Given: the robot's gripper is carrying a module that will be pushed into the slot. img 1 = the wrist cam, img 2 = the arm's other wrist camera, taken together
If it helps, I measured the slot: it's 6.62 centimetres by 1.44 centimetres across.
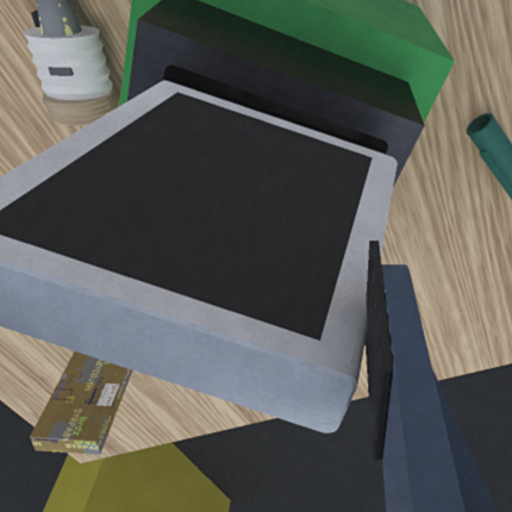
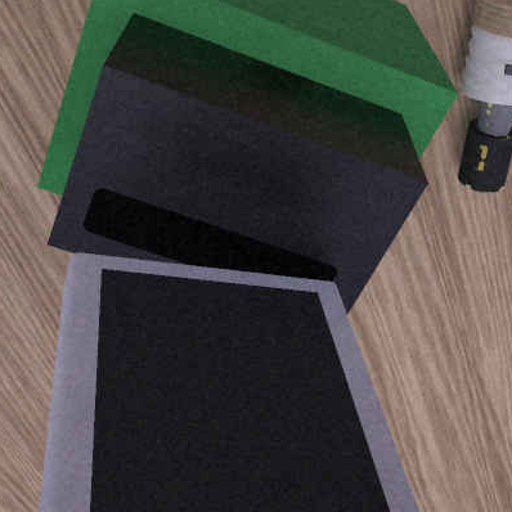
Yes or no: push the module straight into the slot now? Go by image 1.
No. Tilt the module's back end 11° right, pivoting on its leading end. Turn it 5° clockwise, as seen from its back end. Shift the module 2 mm to the far side. Then slide it straight in.
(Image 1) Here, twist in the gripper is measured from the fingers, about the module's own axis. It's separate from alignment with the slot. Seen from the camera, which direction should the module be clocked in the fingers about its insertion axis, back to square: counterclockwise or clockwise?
counterclockwise
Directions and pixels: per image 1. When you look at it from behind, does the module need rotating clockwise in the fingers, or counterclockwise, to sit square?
counterclockwise
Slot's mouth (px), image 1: (276, 127)
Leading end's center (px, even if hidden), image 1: (275, 142)
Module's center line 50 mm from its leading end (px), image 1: (203, 239)
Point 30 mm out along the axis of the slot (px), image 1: (267, 177)
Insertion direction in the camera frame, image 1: [-0.01, -0.62, 0.79]
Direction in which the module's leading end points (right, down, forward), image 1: [0.17, -0.56, 0.81]
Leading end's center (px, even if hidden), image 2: (204, 287)
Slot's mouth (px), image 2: (211, 249)
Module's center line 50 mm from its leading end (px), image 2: (231, 485)
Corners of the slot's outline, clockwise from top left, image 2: (96, 185), (340, 268), (318, 307), (81, 229)
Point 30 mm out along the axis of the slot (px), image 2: (201, 333)
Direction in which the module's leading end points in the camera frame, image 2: [-0.15, -0.51, 0.85]
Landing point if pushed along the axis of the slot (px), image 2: (209, 253)
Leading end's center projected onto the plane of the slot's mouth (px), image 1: (278, 122)
